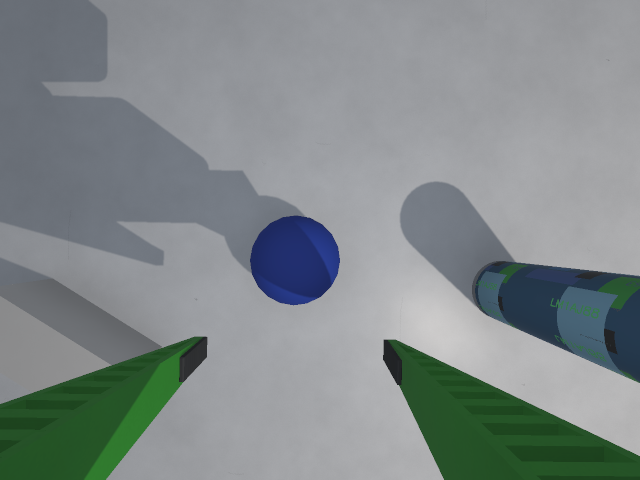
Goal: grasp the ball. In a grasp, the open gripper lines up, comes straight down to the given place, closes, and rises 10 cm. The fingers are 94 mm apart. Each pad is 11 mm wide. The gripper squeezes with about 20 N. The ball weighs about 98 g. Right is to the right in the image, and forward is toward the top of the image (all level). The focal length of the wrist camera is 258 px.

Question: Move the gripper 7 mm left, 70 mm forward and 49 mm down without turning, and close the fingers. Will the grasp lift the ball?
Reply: No
